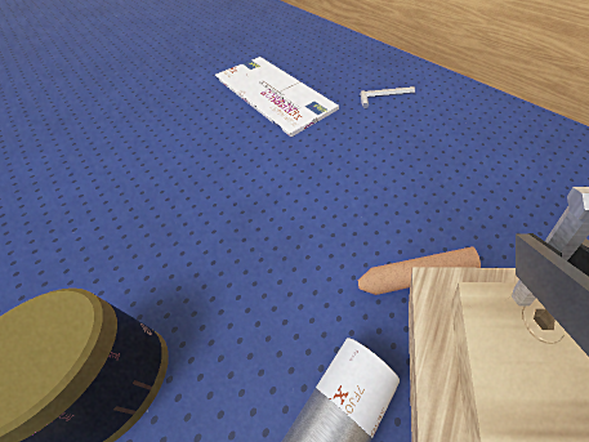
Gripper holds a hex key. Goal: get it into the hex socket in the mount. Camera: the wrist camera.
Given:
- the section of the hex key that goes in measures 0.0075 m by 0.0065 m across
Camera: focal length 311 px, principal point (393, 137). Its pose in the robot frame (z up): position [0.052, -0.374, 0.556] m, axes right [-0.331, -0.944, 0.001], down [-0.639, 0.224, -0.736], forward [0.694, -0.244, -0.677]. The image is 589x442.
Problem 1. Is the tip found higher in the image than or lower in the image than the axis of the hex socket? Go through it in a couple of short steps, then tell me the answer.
Tip at (521, 297), hex socket at (544, 318)
Gap along the axis ≈ 6.4 mm
Pushed straight in, it lands at (516, 303)
Its miss has a component of 15.7 px up in the image
Scale that way ≈ 3.02 px/mm
Offset = 15.7 / 3.02 = 5.2 mm
Answer: Higher
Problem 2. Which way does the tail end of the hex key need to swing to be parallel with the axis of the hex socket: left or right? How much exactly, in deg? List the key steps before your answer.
Tip at (521, 297)
50 mm back along its center line: (575, 223)
If it were straight, that would be at (575, 222)
The difference has a component of 0.2 px left
At about 3.86 px/mm, that's 0.2 / 3.86 = 0.1 mm
Its tail end leans asin(0.1 / 50) = 0° that way
Answer: 0°
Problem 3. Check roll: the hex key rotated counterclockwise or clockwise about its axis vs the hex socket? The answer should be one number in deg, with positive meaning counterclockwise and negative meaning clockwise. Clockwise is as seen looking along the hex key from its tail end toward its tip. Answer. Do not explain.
1
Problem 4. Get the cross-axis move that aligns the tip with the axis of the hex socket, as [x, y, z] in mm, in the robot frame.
[-7.9, -6.8, 0.0]
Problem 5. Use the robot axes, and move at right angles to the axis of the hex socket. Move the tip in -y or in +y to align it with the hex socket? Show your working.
Move right ≈ 9.0 mm, along [-0.33, -0.94, 0.00]
Move down in the image ≈ 5.2 mm, along [-0.94, 0.33, 0.00]
y: 9.0 × -0.94 + 5.2 × 0.33 = -6.7 mm
Answer: -y
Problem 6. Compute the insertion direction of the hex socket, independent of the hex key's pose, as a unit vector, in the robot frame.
[0.00, 0.00, -1.00]
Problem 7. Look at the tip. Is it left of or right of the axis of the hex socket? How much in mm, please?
Left, 9.0 mm
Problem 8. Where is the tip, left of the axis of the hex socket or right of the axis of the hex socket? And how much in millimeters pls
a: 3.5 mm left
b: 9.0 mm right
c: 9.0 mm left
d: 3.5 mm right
c
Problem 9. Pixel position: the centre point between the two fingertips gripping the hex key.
(544, 253)
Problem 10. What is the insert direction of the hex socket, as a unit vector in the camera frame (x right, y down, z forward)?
[0.00, 0.74, 0.68]
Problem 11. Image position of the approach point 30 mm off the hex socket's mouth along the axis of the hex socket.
(577, 285)
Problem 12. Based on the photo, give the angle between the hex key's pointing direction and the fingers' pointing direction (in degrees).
47°
